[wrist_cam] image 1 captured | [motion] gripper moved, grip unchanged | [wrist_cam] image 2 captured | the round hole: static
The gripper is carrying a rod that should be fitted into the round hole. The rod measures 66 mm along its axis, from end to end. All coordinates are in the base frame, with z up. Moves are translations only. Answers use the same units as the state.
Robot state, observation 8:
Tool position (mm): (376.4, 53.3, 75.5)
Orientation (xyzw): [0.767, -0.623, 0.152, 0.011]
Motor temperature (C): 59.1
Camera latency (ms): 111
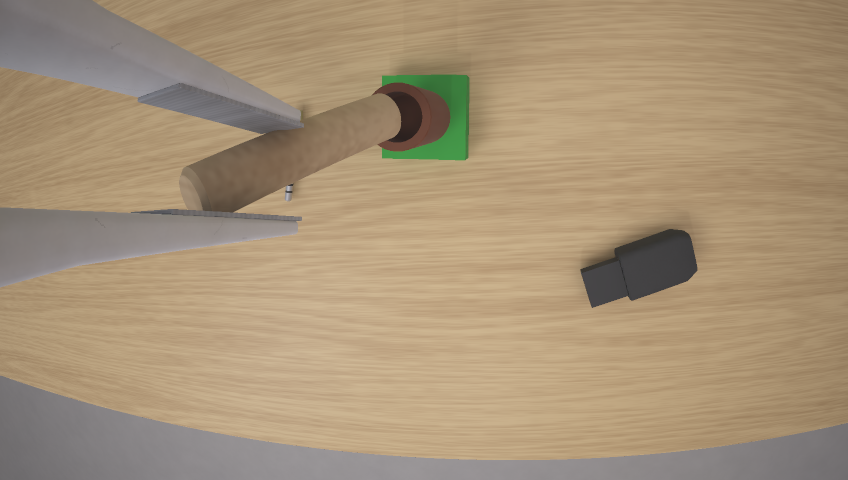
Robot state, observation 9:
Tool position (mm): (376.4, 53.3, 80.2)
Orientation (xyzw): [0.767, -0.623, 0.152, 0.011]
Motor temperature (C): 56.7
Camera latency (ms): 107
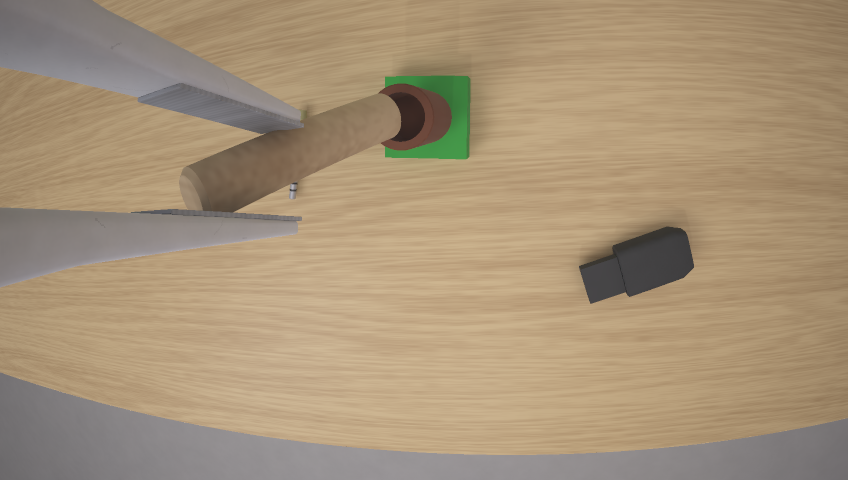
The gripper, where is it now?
(376.4, 53.3, 80.2)

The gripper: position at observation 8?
(376.4, 53.3, 75.5)
